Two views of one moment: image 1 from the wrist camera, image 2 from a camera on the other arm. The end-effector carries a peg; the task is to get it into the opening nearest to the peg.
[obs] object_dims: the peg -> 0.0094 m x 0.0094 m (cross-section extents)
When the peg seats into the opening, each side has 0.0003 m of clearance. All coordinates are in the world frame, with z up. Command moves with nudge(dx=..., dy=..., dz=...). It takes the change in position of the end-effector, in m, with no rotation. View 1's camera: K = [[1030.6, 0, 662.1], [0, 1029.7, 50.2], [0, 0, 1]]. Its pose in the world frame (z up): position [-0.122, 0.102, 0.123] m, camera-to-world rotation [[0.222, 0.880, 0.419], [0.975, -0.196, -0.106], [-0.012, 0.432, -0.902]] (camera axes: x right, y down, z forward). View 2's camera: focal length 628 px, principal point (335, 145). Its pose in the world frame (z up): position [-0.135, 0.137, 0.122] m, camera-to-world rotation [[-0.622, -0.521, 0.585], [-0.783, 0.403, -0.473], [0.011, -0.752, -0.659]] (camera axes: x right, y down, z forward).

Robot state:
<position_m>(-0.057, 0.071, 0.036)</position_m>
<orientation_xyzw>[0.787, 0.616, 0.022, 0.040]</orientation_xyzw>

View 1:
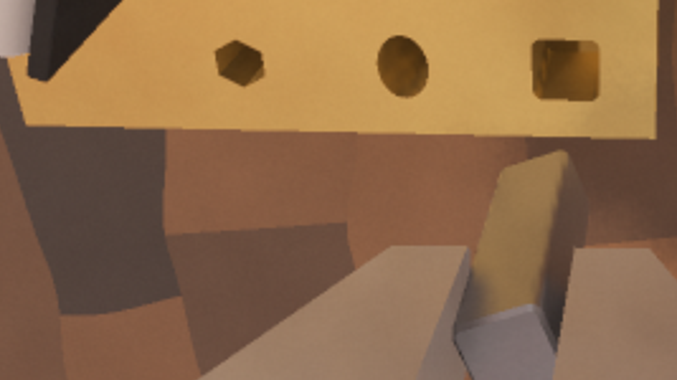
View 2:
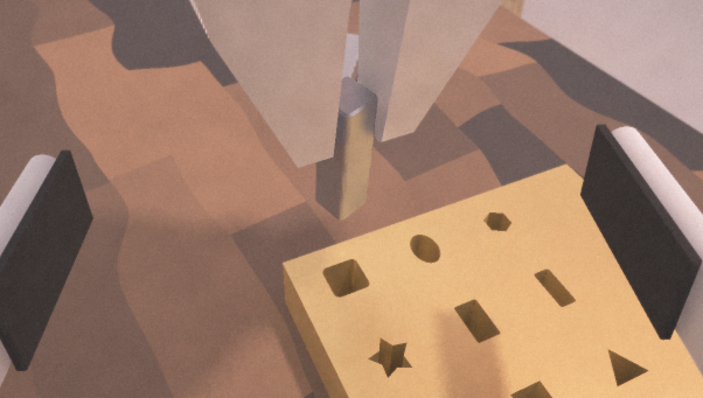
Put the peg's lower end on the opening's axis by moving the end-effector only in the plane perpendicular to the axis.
nudge(dx=-0.005, dy=0.002, dz=0.000)

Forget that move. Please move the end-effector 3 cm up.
nudge(dx=0.000, dy=0.000, dz=0.030)
